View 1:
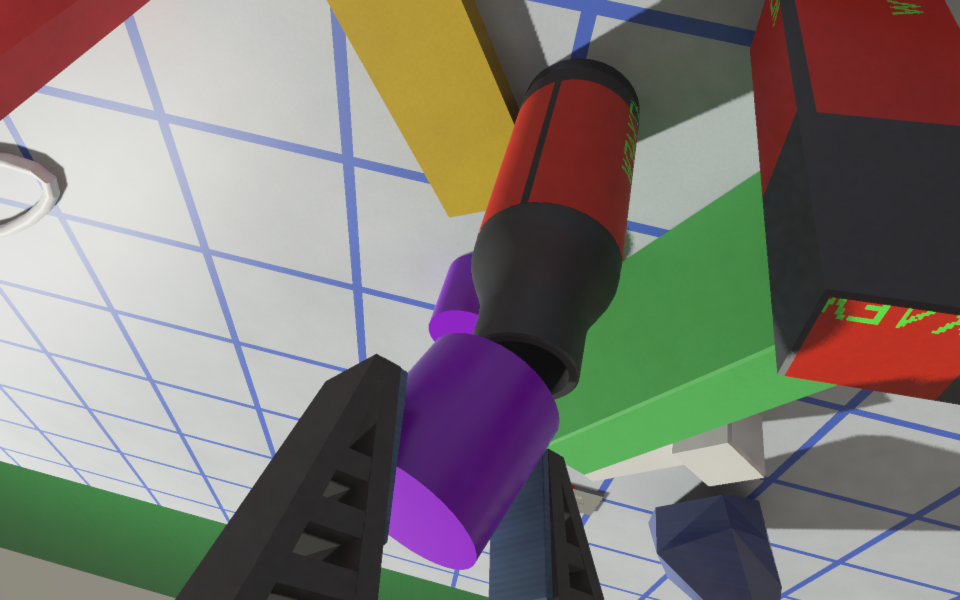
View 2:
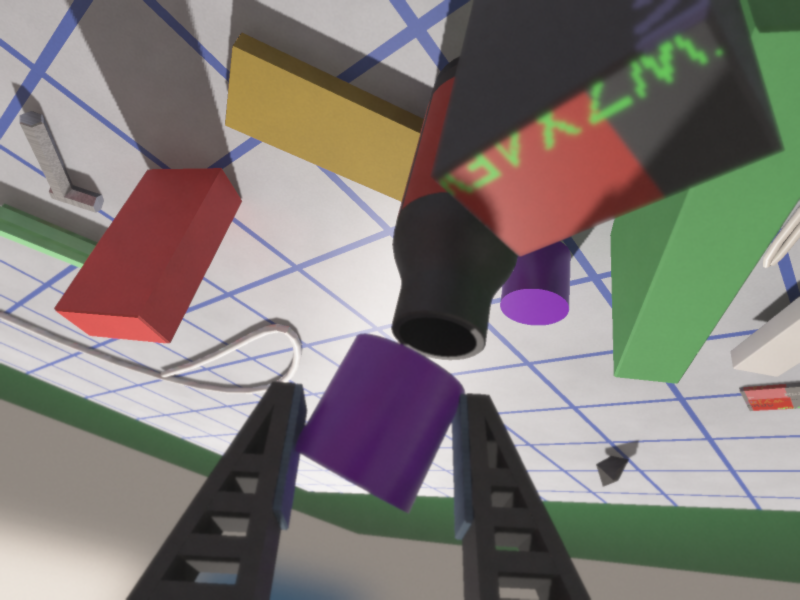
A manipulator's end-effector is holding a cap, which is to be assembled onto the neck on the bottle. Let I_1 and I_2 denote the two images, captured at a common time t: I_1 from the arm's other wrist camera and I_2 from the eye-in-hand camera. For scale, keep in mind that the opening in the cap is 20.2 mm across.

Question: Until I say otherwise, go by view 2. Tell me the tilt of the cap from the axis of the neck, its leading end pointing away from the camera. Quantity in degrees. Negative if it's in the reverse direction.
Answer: -11.4

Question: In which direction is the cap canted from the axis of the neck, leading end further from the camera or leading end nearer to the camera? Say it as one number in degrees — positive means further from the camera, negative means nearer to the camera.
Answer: -11.4

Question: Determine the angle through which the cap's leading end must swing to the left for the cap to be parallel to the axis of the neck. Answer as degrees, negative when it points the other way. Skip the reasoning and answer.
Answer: 15.4

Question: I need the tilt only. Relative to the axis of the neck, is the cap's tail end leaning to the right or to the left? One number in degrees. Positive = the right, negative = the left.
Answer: -15.4

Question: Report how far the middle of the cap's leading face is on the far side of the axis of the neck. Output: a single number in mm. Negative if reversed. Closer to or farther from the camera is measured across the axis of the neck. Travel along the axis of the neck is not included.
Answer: 1.0

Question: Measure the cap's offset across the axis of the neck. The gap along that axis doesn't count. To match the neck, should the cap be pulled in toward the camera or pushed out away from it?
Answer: Pulled in

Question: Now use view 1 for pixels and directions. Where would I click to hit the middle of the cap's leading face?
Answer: x=492, y=390

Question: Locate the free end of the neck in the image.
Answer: x=521, y=370

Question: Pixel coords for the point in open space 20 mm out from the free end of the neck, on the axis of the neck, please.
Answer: x=496, y=480

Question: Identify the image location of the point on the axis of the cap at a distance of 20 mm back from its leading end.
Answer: x=419, y=488

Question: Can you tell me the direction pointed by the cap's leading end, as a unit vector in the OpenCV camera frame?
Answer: [0.53, -0.60, 0.61]

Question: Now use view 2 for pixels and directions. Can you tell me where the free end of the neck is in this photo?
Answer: x=437, y=338

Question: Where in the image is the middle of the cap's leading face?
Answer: x=410, y=364

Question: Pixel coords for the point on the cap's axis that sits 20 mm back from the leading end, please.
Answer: x=360, y=459

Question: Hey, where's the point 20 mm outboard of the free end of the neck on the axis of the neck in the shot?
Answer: x=419, y=435

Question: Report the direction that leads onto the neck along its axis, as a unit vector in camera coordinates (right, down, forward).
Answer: [0.20, -0.83, 0.52]

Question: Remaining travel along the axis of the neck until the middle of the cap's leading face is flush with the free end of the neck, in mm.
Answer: 6.4 mm

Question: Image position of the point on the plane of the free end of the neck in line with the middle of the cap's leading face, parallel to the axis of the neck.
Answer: x=416, y=336

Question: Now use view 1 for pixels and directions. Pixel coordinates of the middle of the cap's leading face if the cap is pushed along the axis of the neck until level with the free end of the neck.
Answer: x=500, y=357

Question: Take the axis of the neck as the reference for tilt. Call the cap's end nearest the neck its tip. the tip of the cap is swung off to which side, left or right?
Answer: right
